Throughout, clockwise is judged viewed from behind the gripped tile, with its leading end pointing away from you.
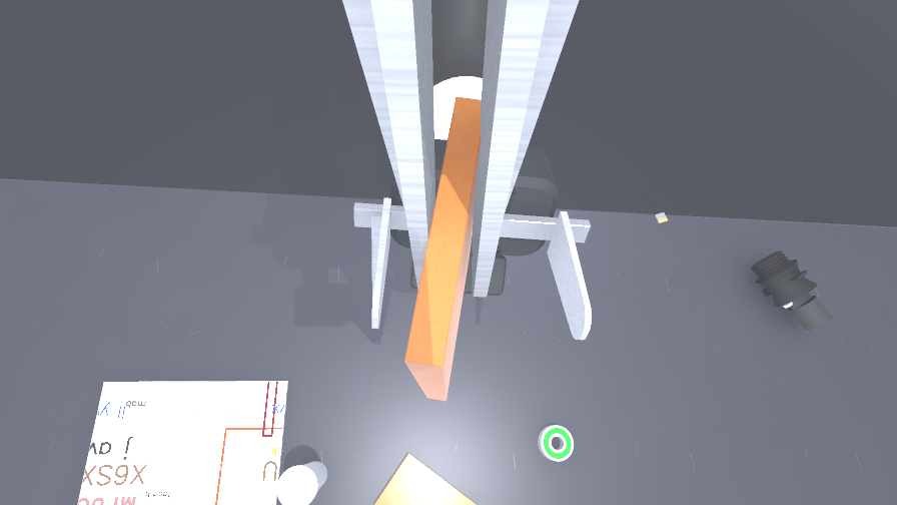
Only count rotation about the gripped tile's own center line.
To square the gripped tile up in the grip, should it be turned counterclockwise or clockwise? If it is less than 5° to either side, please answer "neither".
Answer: counterclockwise
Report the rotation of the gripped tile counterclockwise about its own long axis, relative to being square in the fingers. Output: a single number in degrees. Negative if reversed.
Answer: -7.9
